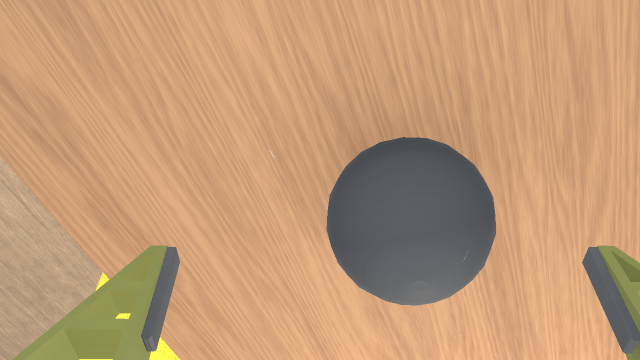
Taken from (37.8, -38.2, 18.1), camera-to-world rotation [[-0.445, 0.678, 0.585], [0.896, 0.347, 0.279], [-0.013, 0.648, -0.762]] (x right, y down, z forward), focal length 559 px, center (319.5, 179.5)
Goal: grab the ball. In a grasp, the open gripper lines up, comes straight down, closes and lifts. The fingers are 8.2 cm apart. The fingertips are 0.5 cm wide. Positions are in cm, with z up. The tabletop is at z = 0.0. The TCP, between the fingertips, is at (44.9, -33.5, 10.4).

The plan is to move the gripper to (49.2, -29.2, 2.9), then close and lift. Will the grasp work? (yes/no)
yes
